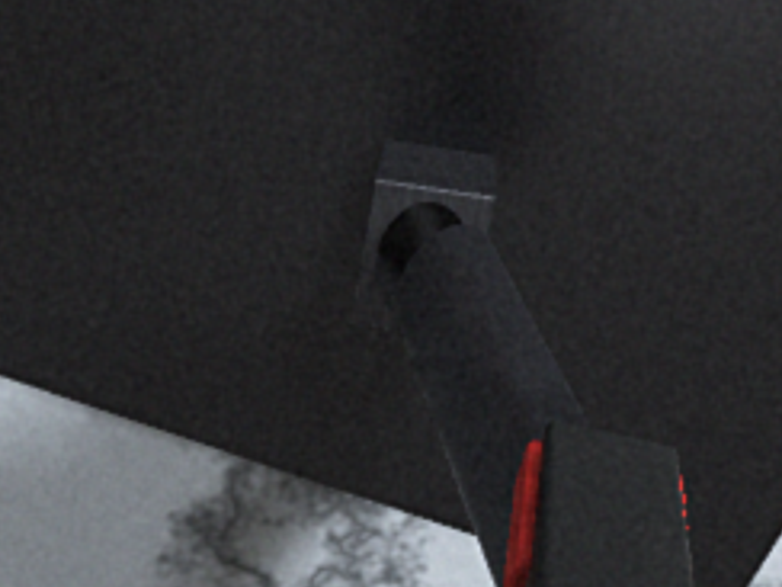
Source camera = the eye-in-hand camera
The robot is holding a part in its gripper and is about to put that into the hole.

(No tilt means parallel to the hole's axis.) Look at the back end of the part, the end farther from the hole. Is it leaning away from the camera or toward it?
Away
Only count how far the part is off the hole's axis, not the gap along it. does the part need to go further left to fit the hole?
yes
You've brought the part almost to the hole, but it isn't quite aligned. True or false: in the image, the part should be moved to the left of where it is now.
True
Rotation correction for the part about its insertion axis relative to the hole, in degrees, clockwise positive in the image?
-3
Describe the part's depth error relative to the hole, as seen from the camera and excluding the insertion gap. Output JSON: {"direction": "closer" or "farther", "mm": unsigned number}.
{"direction": "closer", "mm": 7.0}
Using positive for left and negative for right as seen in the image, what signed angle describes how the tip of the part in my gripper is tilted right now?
19°
